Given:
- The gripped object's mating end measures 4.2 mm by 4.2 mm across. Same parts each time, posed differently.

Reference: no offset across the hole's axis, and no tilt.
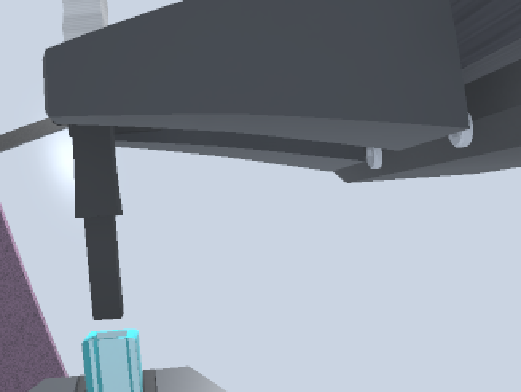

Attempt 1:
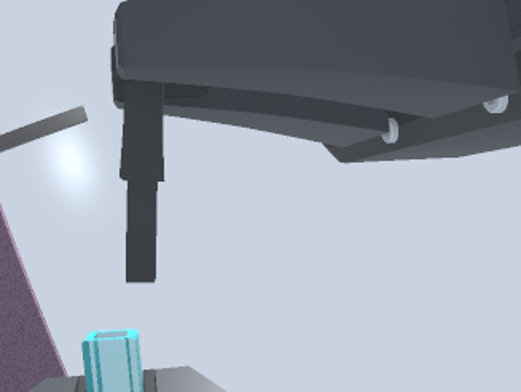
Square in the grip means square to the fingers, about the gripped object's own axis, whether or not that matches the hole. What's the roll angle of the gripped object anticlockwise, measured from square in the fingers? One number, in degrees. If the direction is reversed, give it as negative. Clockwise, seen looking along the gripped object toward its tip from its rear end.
-8
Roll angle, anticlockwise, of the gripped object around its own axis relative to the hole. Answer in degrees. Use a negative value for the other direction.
-1
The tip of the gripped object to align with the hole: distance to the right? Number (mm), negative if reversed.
-5
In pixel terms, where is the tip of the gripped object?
(141, 281)
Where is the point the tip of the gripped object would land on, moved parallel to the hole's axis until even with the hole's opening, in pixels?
(145, 332)

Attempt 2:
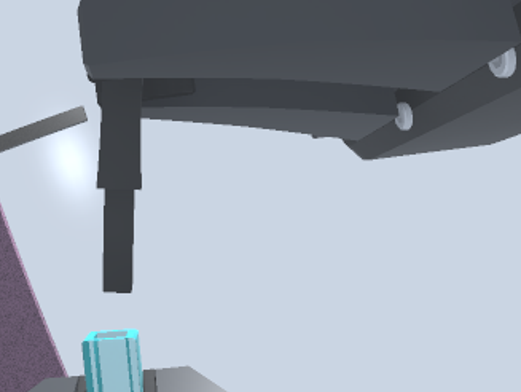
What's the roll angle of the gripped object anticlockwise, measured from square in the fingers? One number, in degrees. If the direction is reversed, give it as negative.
1
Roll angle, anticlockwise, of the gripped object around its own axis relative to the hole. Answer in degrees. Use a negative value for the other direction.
2
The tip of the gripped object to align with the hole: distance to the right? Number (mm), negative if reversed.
-2
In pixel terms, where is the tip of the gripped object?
(117, 289)
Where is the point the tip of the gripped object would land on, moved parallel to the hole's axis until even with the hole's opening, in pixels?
(122, 333)

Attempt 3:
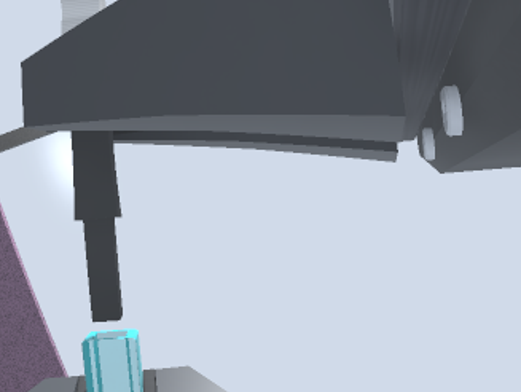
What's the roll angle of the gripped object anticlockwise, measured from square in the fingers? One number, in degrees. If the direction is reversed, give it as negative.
21
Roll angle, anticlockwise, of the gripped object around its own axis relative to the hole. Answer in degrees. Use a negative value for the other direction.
0
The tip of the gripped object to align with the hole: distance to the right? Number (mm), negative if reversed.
0
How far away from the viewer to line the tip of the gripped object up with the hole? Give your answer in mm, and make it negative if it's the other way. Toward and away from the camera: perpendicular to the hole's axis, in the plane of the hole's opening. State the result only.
0
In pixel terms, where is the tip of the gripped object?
(108, 319)
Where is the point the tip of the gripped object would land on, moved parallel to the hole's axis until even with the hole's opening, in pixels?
(109, 334)

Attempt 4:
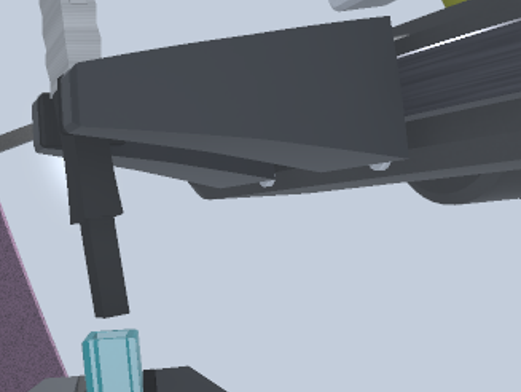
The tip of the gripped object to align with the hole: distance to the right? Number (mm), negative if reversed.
-1
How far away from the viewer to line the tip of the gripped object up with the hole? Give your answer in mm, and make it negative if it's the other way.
-3
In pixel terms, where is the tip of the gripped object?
(112, 315)
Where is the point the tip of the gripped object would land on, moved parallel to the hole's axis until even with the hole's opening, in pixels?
(113, 331)

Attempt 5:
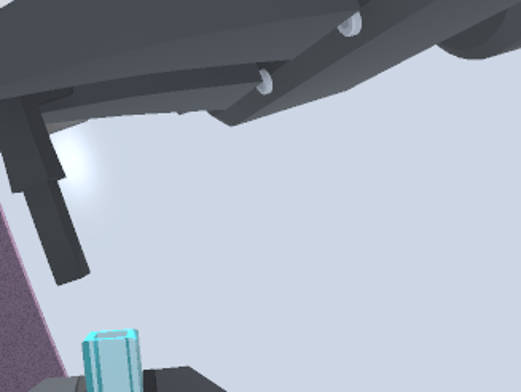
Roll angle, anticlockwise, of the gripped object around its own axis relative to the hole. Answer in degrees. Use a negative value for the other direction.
-11
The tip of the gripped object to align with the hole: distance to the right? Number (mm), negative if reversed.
5
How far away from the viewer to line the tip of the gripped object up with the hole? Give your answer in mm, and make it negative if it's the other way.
-1
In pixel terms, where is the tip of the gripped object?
(74, 279)
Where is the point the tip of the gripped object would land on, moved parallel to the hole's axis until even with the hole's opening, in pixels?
(79, 336)

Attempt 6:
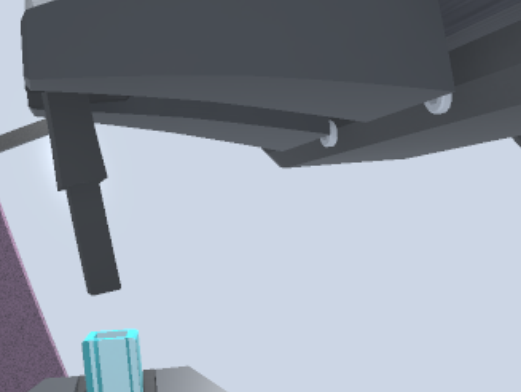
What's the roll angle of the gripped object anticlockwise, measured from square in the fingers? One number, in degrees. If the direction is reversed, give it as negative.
5
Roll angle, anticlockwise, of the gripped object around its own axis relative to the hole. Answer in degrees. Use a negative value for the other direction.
16
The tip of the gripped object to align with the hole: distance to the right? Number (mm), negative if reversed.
0
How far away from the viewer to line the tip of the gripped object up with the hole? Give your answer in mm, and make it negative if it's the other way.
6
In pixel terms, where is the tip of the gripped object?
(104, 291)
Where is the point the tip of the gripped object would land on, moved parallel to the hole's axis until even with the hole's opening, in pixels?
(109, 342)

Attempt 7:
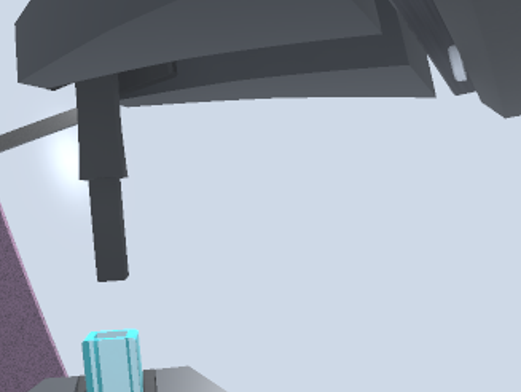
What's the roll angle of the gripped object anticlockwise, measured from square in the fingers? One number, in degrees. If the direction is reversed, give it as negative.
32
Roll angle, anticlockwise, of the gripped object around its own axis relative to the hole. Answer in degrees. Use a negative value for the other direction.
-3
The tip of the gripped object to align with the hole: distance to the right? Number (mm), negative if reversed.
-1
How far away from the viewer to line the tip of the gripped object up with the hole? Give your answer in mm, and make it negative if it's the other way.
0
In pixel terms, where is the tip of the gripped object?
(113, 279)
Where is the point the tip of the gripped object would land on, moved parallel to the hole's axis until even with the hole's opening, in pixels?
(118, 333)
